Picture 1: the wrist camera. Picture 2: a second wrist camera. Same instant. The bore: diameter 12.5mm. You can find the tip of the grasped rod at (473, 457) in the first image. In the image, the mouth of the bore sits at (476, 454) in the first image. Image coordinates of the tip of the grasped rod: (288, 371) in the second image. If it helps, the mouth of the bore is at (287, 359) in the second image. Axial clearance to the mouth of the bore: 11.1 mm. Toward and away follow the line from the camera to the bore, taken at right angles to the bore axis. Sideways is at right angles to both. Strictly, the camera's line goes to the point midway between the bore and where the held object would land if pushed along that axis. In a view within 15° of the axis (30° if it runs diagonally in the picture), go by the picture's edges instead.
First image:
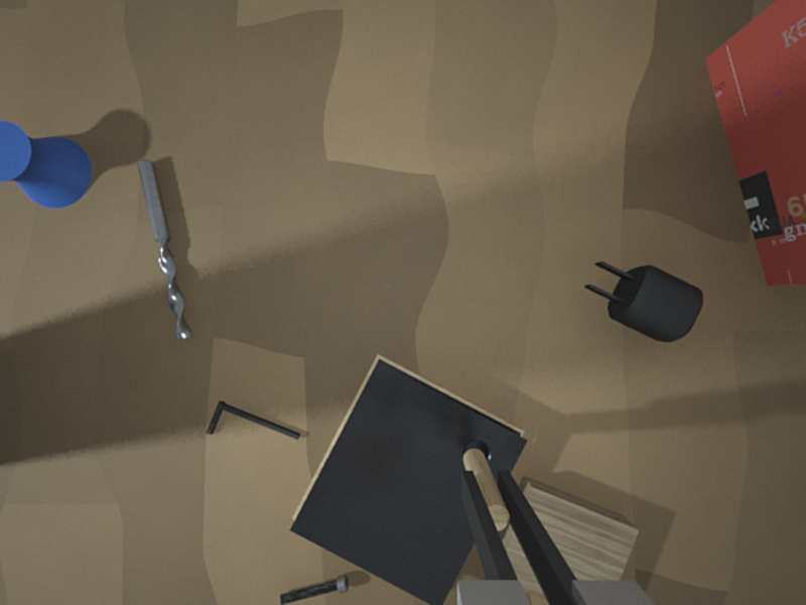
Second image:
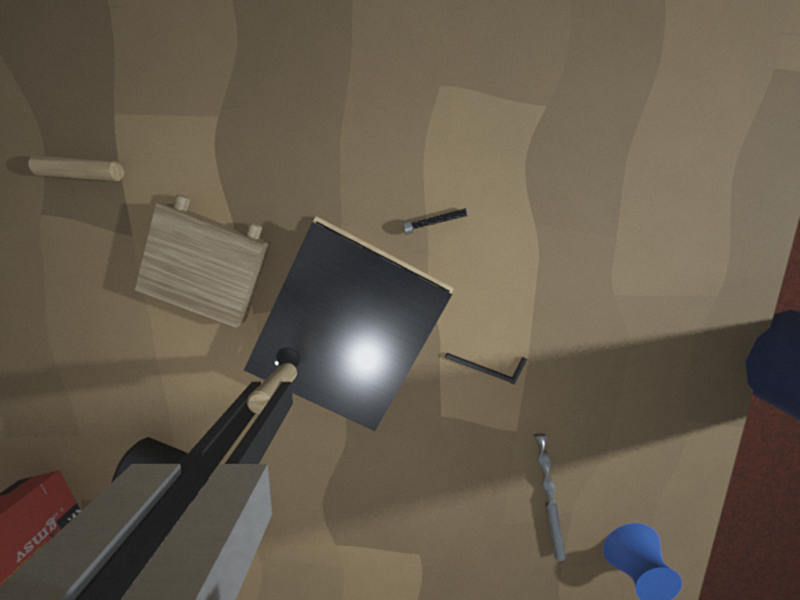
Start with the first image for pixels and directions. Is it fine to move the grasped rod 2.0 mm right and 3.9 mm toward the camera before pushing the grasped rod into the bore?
No. That move goes the wrong way. Swing the grasped rod's back end 3 degrees right and 6 degrees toward the camera, pivoting on its tip. Move the grasped rod 2.0 mm right and 3.9 mm away from the camera. Then push it straight in.

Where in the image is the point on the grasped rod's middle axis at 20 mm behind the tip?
(482, 482)

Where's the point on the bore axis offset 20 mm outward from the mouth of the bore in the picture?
(485, 471)

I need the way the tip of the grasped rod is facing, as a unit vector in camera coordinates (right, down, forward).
[0.00, -0.10, 0.99]

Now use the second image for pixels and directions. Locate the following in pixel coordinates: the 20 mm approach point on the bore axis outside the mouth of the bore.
(275, 374)

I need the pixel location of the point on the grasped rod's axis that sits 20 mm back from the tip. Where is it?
(276, 384)

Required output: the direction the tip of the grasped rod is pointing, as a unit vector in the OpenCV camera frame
[0.00, -0.12, 0.99]

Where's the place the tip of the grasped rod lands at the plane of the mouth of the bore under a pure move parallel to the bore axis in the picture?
(293, 363)

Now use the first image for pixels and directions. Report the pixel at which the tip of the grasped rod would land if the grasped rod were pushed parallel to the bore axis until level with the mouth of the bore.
(469, 449)
